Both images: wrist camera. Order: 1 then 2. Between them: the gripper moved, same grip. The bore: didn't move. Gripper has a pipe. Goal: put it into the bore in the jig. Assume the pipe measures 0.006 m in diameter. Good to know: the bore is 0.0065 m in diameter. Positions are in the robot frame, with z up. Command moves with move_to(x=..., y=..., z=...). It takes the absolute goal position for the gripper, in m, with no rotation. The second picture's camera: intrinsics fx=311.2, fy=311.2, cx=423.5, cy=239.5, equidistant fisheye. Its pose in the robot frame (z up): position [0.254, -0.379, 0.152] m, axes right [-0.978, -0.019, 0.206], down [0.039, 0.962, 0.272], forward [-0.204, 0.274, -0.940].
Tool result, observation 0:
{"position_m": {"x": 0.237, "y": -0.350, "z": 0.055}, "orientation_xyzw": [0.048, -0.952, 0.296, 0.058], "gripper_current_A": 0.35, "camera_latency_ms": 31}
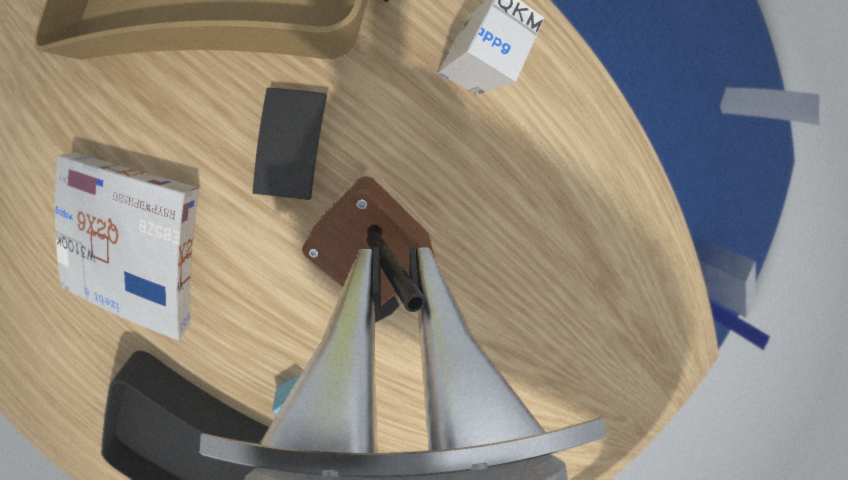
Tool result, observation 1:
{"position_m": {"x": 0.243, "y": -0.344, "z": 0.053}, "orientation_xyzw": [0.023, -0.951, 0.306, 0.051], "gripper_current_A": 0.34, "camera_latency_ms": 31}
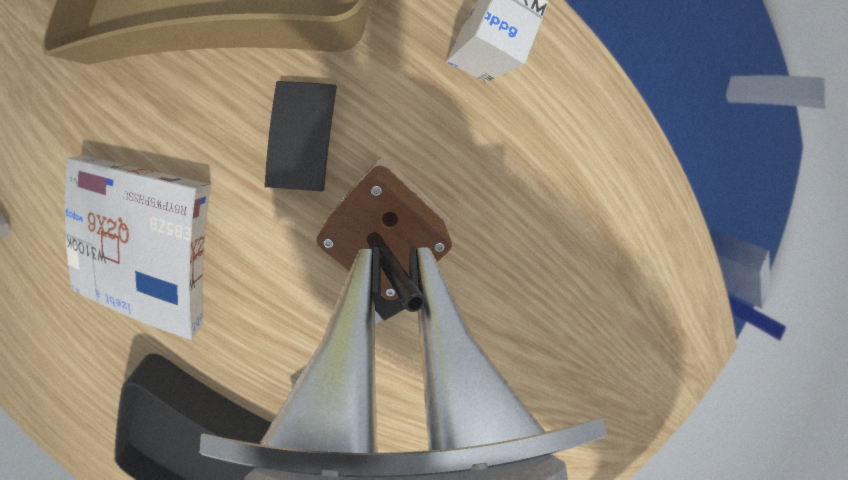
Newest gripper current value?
0.34 A
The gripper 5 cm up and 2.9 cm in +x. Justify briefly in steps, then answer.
Now at {"x": 0.243, "y": -0.344, "z": 0.053}
Move by {"x": 0.029, "y": 0.000, "z": 0.050}
x: 0.243 + 0.029 = 0.272
y: -0.344 + 0.000 = -0.344
z: 0.053 + 0.050 = 0.103
So: move_to(x=0.272, y=-0.344, z=0.103)
